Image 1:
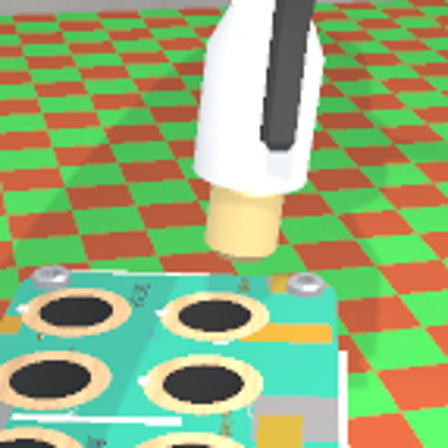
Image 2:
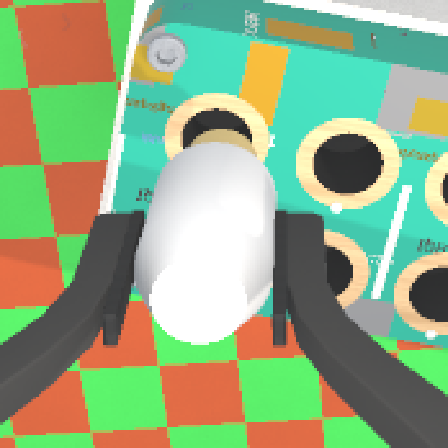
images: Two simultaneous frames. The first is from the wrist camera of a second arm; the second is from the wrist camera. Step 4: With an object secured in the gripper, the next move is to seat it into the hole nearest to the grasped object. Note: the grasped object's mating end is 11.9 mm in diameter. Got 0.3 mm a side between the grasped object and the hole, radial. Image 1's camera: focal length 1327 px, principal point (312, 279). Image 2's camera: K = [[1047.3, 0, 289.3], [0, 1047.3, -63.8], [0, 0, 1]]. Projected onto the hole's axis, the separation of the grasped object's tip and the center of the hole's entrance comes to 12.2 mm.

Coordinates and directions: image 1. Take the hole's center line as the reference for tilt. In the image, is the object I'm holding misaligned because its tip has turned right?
No
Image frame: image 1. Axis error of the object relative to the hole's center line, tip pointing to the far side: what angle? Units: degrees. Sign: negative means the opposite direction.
-1
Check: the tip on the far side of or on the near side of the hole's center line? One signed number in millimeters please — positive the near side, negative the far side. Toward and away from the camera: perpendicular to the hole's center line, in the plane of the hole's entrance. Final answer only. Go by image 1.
1.3
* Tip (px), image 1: (239, 253)
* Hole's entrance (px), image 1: (214, 315)
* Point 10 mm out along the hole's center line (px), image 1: (214, 262)
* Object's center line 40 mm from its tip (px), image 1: (270, 13)
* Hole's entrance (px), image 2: (216, 140)
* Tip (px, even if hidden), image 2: (222, 158)
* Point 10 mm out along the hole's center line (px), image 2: (212, 171)
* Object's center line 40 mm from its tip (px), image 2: (199, 296)
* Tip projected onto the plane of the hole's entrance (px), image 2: (226, 120)
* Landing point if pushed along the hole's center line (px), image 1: (239, 319)
